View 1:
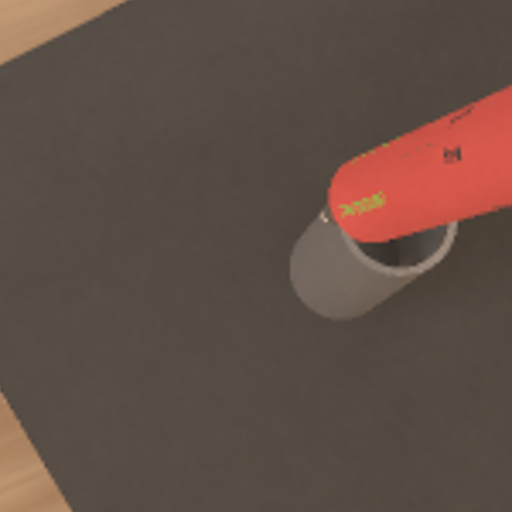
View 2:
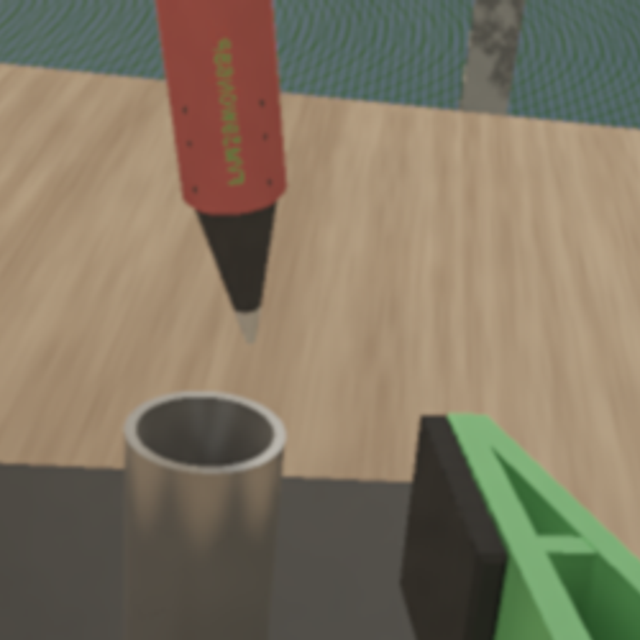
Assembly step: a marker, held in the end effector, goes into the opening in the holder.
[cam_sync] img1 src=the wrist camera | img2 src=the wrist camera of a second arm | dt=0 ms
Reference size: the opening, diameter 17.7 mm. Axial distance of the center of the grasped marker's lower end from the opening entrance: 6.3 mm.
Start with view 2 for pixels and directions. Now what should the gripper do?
Swing the marker's back end 9° right and 4° farther from the camera, pivoting on its leading end. Move the marker 5.2 mm left and 12.8 mm closer to the camera. Then slide it straight in.
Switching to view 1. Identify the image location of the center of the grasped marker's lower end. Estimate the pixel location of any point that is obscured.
[324, 216]
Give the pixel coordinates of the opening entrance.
[398, 215]
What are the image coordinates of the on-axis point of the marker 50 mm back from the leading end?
[453, 168]
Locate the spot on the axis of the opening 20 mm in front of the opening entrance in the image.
[429, 187]
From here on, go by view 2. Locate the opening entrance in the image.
[205, 430]
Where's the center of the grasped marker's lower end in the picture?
[250, 341]
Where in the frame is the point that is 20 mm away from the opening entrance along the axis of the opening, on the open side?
[211, 282]
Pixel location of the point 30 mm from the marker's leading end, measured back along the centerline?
[226, 116]
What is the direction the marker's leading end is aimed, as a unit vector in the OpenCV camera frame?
[0.08, 0.74, 0.67]
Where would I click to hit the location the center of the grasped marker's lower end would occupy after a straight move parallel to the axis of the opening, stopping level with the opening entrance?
[248, 384]
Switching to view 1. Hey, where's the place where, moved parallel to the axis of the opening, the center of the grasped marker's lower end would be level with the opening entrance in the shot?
[317, 224]
